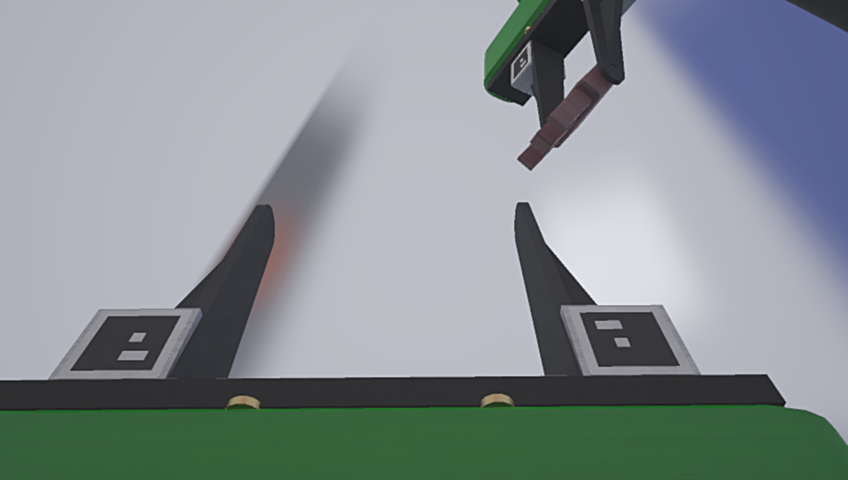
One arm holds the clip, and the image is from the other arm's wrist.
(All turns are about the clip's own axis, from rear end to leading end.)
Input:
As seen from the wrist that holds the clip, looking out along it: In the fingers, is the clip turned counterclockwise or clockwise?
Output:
clockwise
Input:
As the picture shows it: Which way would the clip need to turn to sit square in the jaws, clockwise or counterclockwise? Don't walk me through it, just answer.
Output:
clockwise
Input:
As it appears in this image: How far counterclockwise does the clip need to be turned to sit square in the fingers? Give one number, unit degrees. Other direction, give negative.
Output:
-5
